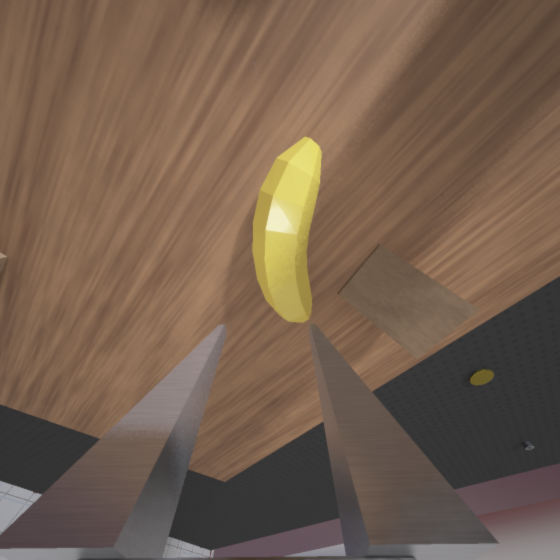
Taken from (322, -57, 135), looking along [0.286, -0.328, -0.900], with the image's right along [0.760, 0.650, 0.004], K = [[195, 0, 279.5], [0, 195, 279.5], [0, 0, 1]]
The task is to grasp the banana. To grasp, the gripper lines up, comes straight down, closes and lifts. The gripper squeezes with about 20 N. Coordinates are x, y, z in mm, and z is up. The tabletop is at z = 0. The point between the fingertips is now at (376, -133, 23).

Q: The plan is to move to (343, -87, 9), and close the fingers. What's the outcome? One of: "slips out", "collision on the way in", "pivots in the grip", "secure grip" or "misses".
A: secure grip

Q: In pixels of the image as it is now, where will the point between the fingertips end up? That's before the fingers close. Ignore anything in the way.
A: (274, 246)

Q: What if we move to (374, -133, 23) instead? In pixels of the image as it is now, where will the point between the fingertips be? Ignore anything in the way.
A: (265, 327)

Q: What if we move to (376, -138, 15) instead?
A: (264, 325)
